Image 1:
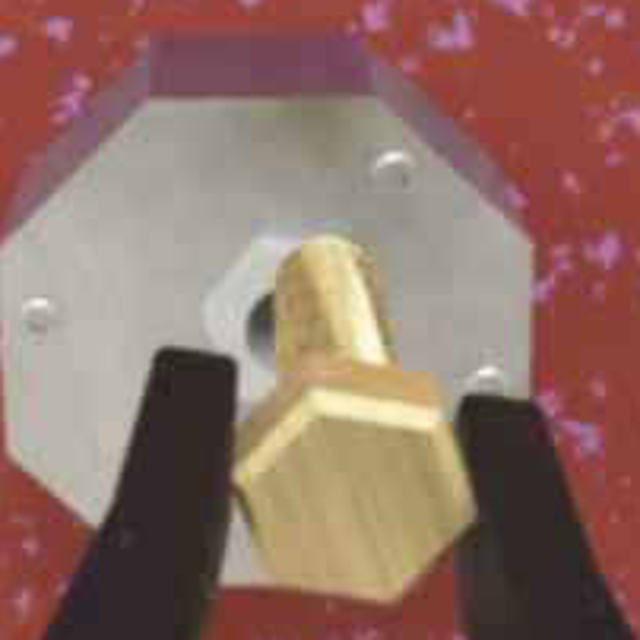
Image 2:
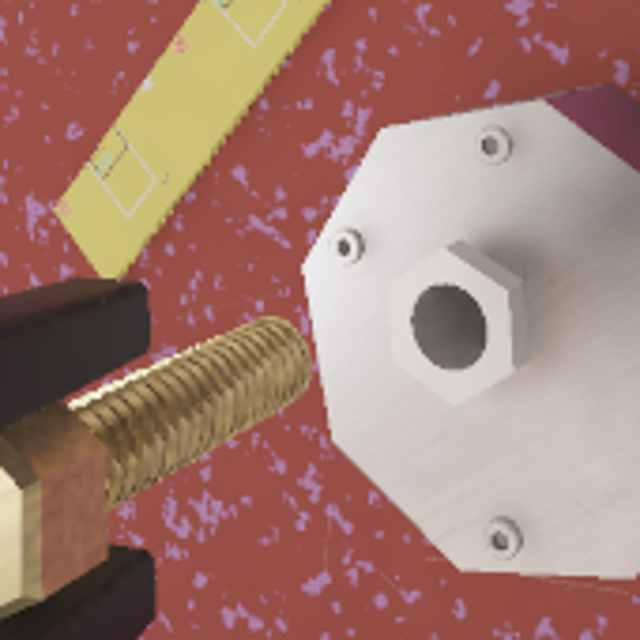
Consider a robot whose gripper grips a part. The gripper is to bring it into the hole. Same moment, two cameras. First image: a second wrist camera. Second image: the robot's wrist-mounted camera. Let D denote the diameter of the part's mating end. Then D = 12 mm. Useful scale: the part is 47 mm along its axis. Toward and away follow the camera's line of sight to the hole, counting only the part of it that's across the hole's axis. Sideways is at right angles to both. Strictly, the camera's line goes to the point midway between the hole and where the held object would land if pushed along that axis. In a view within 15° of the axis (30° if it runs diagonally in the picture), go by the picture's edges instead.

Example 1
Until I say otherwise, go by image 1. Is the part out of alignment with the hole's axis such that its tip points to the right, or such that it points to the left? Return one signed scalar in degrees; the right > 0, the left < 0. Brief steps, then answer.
Tip at (326, 286)
30 mm back along its center line: (343, 414)
If it were straight, that would be at (343, 414)
The difference has a component of 0.0 px to the left
At about 10.81 px/mm, that's 0.0 / 10.81 = 0.0 mm
Its back end leans asin(0.0 / 30) = 0° that way
Answer: 0
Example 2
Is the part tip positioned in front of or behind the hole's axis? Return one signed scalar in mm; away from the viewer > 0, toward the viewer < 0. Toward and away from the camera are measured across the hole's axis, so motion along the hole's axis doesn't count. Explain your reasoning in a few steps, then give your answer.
Image 1: tip at (326, 286), hole at (296, 331)
Image 2: tip at (278, 358), hole at (448, 327)
Let g be the gap along the axis, d the offset away from image 1's camera, and s the offset to the right in image 1
s ≈ 4.0 mm
In image 1 it looks -4.7 mm out along the axis: 0.42 g + 0.91 d - 0.02 s = -4.7
In image 2 it looks 21.7 mm out along the axis: 0.55 g - 0.79 d - 0.25 s = 21.7
Solving: g = 20.4 mm, d = -14.5 mm
Answer: -14.5
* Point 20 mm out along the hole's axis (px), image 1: (302, 407)
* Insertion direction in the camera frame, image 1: [0.01, -0.27, 0.96]
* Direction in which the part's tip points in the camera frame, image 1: [0.01, -0.27, 0.96]
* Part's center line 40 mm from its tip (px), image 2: (21, 490)
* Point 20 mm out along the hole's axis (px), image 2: (373, 373)
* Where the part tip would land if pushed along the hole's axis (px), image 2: (362, 315)
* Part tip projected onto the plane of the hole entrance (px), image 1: (317, 219)
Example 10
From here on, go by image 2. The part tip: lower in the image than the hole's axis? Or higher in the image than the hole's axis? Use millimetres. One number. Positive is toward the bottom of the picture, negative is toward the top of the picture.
-7.7
